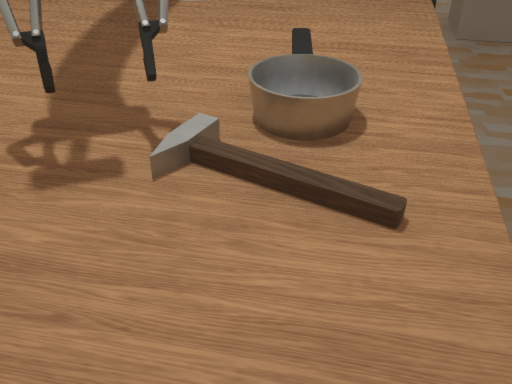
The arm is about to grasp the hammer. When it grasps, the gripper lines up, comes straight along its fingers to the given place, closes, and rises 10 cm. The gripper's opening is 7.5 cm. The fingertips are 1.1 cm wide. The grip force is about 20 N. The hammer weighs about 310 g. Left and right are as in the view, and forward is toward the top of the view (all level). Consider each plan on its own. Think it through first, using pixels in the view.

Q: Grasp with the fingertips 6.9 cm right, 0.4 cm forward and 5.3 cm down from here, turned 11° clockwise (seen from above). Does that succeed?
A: Open fingertips: (147, 140) and (232, 136)
Their height above the table: 1.9 cm
Way in: clear.
The fingers overlap it by 1.1 cm from their tips.
They meet a corner or a slope.
That's too steep for friction to hold.
Answer: No.

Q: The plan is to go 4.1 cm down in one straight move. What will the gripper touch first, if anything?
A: Path of the gripper's tip: (102, 84) to (109, 127)
Height above the table: 7.2 cm to 3.1 cm
Nothing is in the way.
Answer: Nothing
